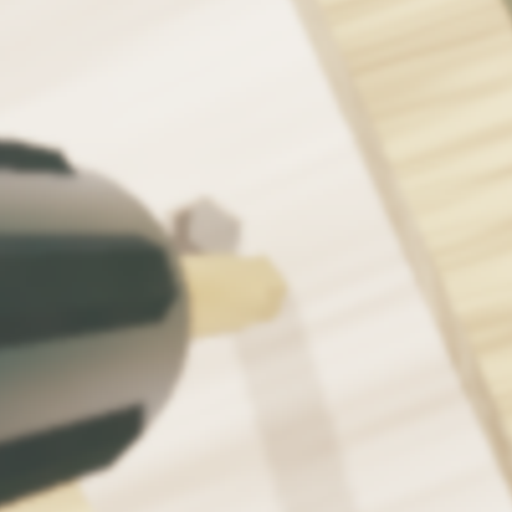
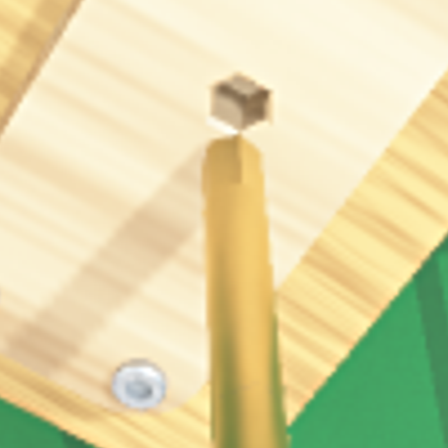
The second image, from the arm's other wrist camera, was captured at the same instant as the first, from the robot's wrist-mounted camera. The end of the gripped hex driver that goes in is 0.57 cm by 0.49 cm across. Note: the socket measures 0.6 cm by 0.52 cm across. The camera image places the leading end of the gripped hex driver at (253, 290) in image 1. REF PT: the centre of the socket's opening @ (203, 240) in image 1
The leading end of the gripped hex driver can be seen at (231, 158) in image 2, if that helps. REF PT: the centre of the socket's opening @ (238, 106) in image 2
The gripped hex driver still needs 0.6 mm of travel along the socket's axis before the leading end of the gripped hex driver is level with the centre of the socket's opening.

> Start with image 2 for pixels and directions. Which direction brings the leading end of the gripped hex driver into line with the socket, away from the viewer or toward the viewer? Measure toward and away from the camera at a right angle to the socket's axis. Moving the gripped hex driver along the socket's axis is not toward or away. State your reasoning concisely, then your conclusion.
Image 2: leading end at (231, 158), socket at (238, 106)
Image 1: leading end at (253, 290), socket at (203, 240)
Let g be the gap along the axis, d the offset away from image 2's camera, and s the offset to the right in image 2
s ≈ 0.4 mm
In image 2 it looks 4.7 mm out along the axis: 0.53 g + 0.85 d = 4.7
In image 1 it looks 5.2 mm across the axis (down is positive): 1.0 d - 0.09 s = 5.2
Solving: g = 0.5 mm, d = 5.2 mm
Answer: toward
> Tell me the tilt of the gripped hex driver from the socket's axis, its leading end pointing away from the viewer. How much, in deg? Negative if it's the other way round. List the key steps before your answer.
Leading end at (231, 158)
30 mm back along its center line: (242, 336)
If it were straight, that would be at (186, 360)
The difference has a component of 32.9 px toward the viewer
At about 9.76 px/mm, that's 32.9 / 9.76 = 3.4 mm
Its tail end leans asin(3.4 / 30) = 7° that way, so its leading end points away from the viewer
Answer: 7
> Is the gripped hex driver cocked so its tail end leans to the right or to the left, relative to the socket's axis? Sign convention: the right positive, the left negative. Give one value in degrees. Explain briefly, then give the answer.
Leading end at (231, 158)
30 mm back along its center line: (242, 336)
If it were straight, that would be at (186, 360)
The difference has a component of 49.7 px to the right
At about 12.5 px/mm, that's 49.7 / 12.5 = 4.0 mm
Its tail end leans asin(4.0 / 30) = 8° that way, so its leading end points to the left
Answer: 8
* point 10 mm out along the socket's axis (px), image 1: (171, 265)
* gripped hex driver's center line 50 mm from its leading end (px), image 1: (82, 312)
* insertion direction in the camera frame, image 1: [0.26, -0.13, 0.96]
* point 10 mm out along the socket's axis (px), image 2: (224, 167)
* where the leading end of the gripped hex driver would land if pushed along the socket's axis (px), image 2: (232, 155)
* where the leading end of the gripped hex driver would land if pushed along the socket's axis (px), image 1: (255, 288)
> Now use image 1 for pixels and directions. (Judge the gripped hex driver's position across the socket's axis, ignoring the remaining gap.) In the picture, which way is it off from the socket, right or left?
right
